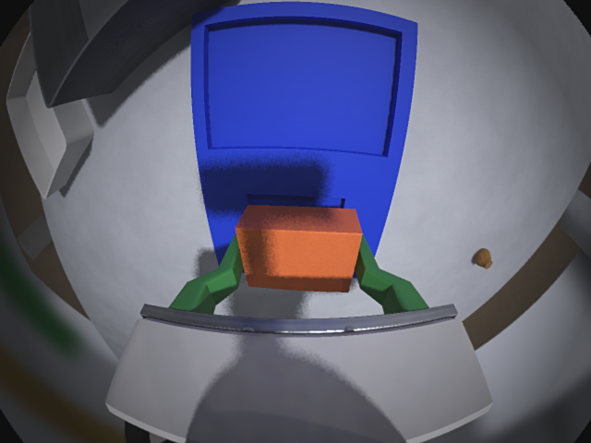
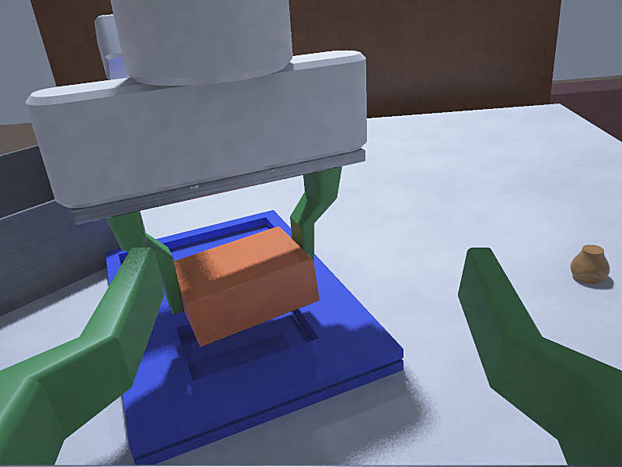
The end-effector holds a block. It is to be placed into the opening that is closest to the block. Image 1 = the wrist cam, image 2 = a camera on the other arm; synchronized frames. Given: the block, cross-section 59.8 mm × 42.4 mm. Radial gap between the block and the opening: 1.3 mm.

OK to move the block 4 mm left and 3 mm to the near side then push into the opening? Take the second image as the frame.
Not yet. Swing the block's back end 3° right, pivoting on its leading end. Twist it 2° clockwise, as seen from its back end. Then make that move, and guide it straight in.

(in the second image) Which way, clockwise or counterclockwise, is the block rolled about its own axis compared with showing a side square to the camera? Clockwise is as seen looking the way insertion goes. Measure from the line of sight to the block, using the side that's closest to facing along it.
Counterclockwise
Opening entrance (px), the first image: (294, 226)
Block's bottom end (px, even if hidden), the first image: (300, 237)
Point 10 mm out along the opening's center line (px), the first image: (293, 234)
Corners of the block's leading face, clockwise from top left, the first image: (249, 205), (353, 209), (344, 263), (257, 259)
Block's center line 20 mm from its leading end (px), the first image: (298, 259)
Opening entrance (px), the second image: (245, 332)
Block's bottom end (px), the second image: (247, 301)
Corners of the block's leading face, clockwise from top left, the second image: (181, 302), (285, 265), (318, 301), (201, 346)
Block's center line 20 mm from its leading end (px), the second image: (239, 267)
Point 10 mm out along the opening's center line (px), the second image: (242, 316)
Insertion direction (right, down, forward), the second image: [0.09, 0.89, 0.45]
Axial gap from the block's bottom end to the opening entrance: 16 mm
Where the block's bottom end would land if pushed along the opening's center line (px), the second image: (252, 327)
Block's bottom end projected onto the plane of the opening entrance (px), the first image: (301, 223)

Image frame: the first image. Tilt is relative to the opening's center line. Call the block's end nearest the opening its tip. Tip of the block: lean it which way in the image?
Left

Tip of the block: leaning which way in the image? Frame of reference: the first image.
Right
